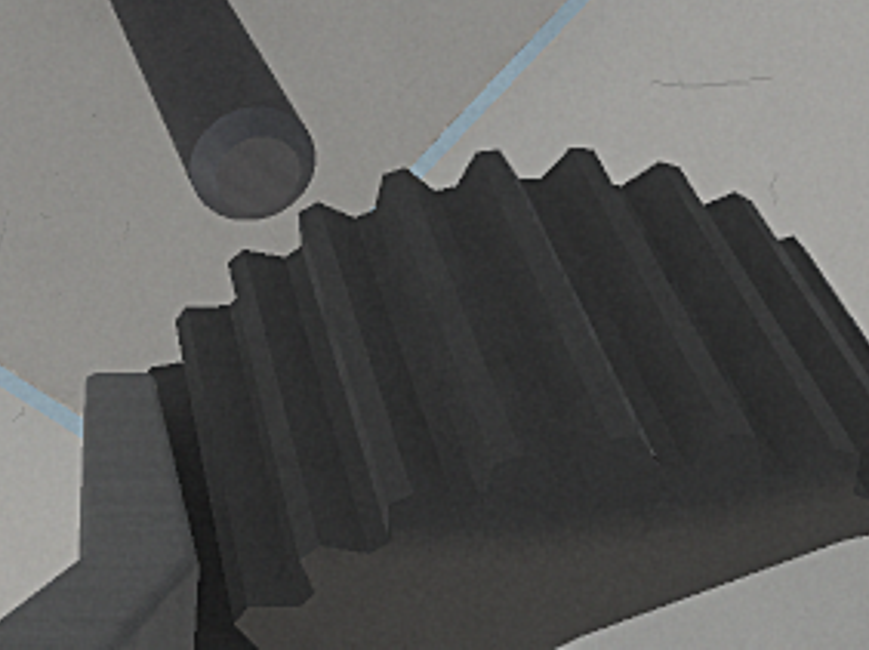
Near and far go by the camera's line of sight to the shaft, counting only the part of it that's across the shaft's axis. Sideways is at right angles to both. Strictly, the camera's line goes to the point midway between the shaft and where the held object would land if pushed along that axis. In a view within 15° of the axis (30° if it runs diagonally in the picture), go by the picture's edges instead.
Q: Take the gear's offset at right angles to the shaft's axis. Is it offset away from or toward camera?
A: Toward
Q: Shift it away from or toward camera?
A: Away
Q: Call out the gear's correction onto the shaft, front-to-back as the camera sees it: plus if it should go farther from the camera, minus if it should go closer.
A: +1.8 mm
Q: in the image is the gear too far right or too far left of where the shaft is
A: too far right
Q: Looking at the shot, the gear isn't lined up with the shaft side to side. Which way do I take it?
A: Left
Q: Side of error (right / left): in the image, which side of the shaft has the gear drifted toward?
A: Right
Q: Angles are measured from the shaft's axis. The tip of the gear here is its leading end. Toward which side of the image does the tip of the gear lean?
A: Right
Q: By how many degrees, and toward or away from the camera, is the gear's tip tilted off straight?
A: 7 degrees, toward the camera.
